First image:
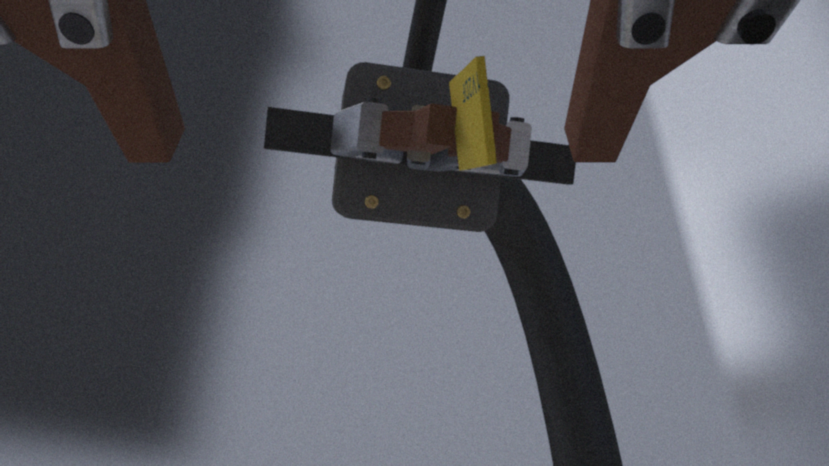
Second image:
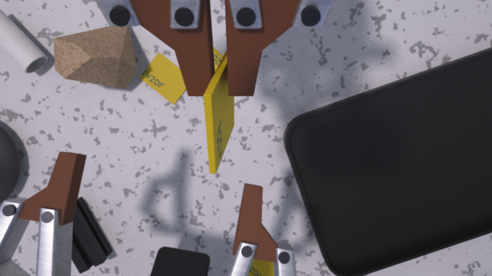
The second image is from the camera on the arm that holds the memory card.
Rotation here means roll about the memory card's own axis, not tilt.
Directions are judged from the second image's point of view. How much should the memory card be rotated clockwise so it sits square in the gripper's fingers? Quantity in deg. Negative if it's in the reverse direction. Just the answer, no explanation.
-13
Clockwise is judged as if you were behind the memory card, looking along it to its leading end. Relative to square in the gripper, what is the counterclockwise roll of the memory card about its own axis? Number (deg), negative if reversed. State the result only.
-13
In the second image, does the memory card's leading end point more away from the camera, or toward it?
Away
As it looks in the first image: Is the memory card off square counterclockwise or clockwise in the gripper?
Counterclockwise
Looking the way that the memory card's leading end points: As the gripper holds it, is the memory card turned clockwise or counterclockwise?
Clockwise
